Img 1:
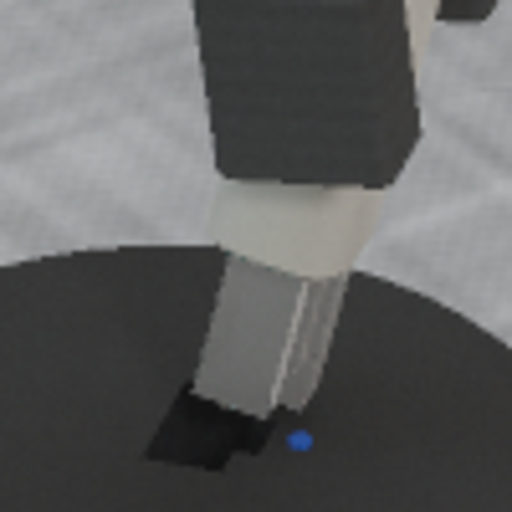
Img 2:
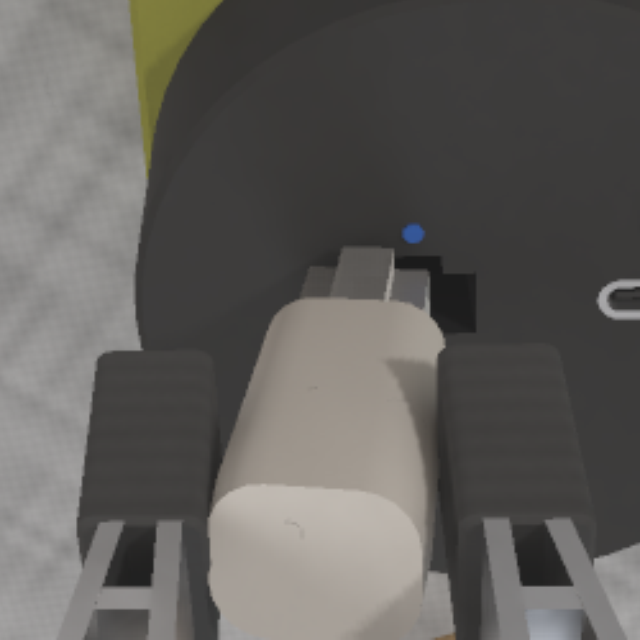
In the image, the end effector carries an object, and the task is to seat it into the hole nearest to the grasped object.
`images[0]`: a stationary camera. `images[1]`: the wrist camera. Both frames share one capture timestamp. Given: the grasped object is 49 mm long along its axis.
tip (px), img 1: (248, 379)
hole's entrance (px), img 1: (203, 426)
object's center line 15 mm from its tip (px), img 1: (289, 230)
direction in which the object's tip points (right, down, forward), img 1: [-0.19, 0.84, 0.50]
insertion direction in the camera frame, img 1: [0.04, 0.84, 0.55]
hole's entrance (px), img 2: (414, 305)
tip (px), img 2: (369, 298)
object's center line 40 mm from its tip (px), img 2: (326, 502)
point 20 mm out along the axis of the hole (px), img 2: (431, 433)
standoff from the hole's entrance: 0.24 cm
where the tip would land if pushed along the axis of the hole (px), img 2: (368, 285)
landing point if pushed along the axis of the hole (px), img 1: (248, 402)
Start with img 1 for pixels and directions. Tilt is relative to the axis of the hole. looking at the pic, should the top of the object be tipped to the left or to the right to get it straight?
left
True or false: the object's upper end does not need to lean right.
true
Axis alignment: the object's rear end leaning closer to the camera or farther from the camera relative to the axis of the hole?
farther
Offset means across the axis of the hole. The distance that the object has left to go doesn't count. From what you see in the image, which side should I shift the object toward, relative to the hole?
The left
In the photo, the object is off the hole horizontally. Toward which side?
The right side
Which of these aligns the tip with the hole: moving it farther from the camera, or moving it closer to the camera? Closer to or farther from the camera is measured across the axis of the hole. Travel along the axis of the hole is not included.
closer
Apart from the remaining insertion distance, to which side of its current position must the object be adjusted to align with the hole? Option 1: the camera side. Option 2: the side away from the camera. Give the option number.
1
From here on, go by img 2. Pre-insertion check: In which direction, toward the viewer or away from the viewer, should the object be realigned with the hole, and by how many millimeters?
Away from the viewer, 2.8 mm
